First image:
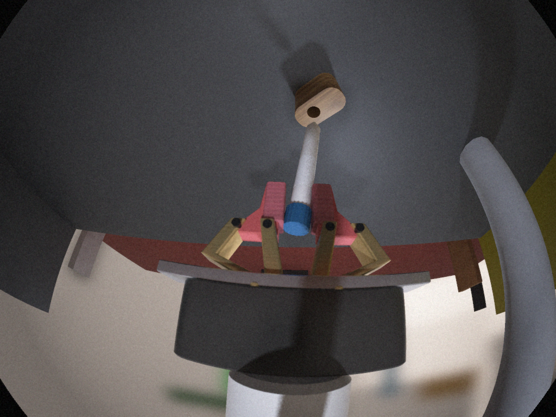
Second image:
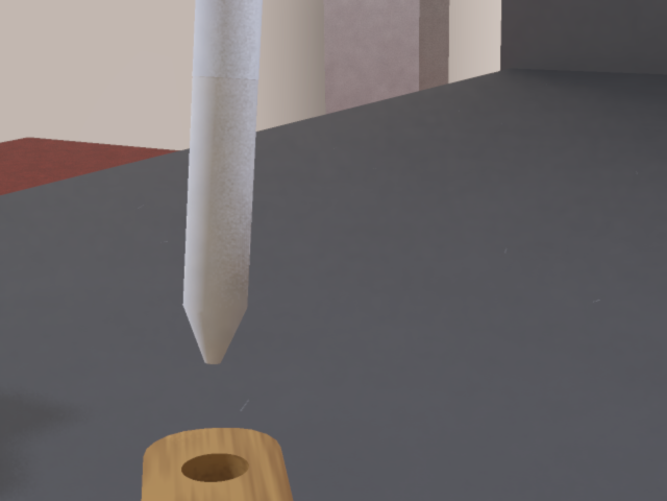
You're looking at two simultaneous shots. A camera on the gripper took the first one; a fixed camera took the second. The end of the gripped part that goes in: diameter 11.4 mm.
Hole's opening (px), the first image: [313, 112]
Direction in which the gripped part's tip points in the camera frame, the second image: [-0.06, 0.99, 0.13]
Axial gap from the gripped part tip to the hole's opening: 19.9 mm

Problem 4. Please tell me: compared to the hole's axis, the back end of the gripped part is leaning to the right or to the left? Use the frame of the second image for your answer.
Right

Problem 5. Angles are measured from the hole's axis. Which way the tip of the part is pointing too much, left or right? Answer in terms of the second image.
It points too much to the left.

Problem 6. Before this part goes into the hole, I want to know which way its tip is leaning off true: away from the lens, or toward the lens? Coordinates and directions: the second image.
Toward the lens

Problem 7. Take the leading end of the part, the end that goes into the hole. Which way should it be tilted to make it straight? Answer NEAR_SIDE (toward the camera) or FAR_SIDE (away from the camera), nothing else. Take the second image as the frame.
FAR_SIDE
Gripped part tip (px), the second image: [212, 362]
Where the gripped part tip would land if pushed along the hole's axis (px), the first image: [312, 112]

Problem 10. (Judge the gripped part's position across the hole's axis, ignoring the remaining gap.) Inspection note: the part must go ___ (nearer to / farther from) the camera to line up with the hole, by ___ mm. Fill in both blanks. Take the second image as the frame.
Nearer to, 0.9 mm

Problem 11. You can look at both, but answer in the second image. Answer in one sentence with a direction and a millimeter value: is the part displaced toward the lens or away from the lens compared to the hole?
It is displaced 0.9 mm away from the lens.
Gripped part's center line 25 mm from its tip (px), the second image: [219, 223]

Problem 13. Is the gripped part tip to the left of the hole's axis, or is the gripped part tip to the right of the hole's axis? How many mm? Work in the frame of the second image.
0.4 mm right
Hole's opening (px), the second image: [215, 467]
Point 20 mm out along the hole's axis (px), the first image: [315, 122]
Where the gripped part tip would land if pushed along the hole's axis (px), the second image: [217, 465]
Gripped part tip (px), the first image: [314, 123]
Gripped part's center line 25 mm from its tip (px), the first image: [311, 139]
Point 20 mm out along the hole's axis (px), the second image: [210, 363]

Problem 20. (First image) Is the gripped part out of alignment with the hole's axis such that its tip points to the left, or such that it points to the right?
Right

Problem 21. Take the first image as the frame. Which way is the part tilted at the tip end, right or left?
Right
